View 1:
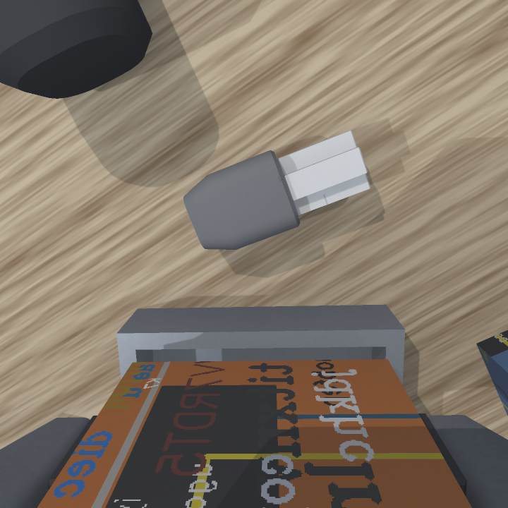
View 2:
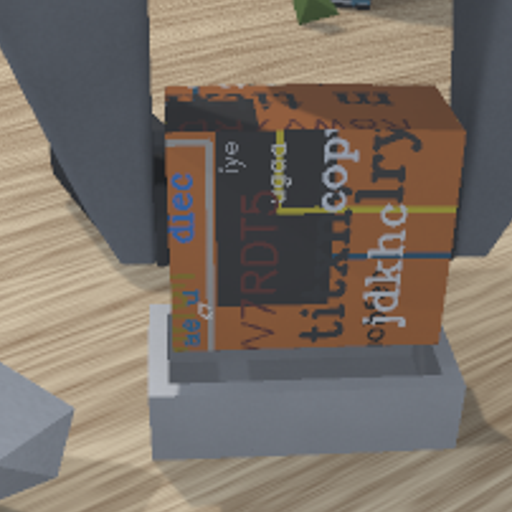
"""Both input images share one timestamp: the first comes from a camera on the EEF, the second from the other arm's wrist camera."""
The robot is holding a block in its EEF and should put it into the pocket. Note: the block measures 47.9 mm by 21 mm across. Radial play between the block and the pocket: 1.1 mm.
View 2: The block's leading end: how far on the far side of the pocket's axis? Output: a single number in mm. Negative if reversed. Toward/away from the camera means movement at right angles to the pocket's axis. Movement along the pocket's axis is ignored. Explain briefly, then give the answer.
View 2: leading end at (301, 315), pocket at (300, 342)
View 1: leading end at (260, 410), pocket at (260, 400)
Let g be the gap along the axis, d the offset away from view 2's camera, and s the offset to the right in view 2
s ≈ -0.1 mm
In view 2 it looks 5.0 mm out along the axis: 0.82 g + 0.57 d = 5.0
In view 1 it looks 1.8 mm out along the axis: 0.51 g - 0.86 d + 0.07 s = 1.8
Solving: g = 5.4 mm, d = 1.1 mm
Answer: 1.1

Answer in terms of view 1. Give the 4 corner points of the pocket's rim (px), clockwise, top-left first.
(135, 349), (386, 346), (382, 449), (144, 450)

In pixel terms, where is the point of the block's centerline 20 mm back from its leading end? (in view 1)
(257, 484)

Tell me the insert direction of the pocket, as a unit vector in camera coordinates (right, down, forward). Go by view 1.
[0.04, -0.22, 0.98]

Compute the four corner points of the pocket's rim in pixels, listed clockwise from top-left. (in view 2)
(167, 313), (417, 306), (442, 375), (168, 384)

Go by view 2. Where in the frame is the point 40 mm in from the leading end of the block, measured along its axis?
(309, 115)

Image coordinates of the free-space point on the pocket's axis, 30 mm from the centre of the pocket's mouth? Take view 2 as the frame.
(307, 200)

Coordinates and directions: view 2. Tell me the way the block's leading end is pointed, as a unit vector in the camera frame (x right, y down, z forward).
[0.01, 0.78, 0.63]

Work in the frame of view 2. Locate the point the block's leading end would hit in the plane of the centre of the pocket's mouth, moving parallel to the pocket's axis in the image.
(300, 339)

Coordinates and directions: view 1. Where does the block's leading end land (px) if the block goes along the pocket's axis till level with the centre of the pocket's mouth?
(260, 396)
